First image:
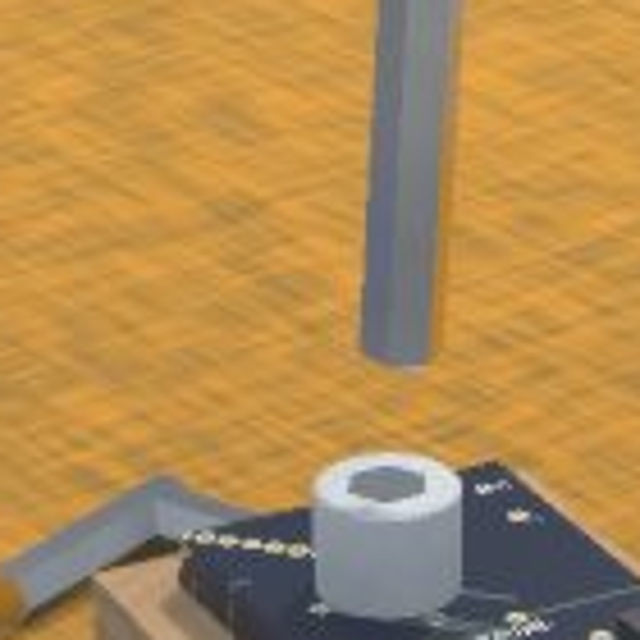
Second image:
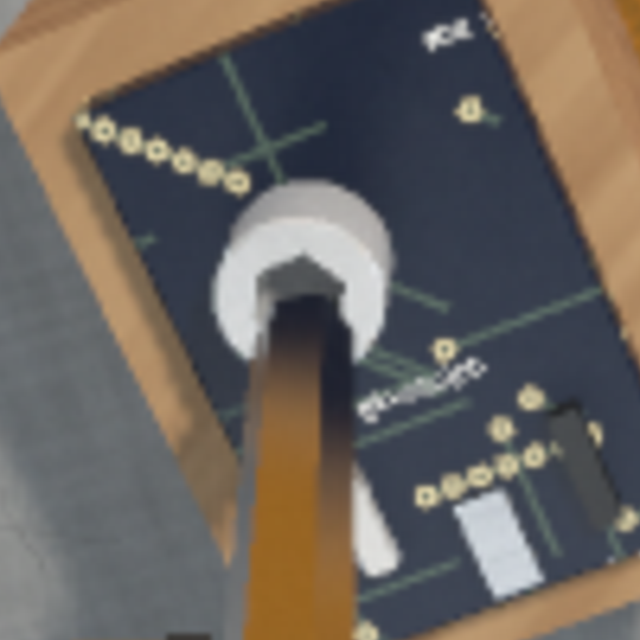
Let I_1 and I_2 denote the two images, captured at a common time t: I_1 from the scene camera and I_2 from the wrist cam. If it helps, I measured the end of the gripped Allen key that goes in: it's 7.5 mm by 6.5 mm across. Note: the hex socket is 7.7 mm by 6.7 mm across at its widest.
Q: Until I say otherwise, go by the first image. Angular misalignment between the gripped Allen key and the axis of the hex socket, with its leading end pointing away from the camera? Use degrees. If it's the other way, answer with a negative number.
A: -1

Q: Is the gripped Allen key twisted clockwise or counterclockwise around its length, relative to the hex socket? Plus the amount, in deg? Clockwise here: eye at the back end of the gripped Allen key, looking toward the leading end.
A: Clockwise, 16 degrees

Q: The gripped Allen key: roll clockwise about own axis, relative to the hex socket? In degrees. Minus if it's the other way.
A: 16

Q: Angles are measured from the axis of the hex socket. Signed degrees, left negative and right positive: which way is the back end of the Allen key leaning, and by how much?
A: +4°

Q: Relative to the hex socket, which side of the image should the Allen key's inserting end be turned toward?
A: Right

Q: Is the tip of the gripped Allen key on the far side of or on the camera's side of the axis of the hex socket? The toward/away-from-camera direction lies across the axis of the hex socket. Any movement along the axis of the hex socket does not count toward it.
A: Far side

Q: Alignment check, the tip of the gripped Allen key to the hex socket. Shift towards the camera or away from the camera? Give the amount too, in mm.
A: Towards, 1.4 mm

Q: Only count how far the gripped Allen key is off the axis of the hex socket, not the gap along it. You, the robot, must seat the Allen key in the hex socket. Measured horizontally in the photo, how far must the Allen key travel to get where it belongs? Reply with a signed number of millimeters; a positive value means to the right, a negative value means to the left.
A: -1.3 mm

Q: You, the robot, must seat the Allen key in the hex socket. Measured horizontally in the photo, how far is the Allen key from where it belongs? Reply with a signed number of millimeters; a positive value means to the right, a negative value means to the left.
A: +1.3 mm
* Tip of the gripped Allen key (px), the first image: (400, 356)
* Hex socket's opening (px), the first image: (387, 483)
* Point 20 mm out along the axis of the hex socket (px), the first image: (383, 275)
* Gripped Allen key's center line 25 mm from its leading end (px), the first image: (416, 86)
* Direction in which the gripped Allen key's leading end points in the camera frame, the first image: [-0.02, 0.90, 0.44]
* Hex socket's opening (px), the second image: (298, 301)
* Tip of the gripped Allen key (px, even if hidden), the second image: (304, 336)
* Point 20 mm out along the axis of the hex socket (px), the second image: (274, 394)
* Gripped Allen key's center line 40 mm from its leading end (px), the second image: (293, 555)
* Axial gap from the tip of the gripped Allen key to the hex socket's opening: 11.7 mm
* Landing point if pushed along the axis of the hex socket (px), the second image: (317, 284)
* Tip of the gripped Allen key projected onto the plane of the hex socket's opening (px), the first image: (402, 476)
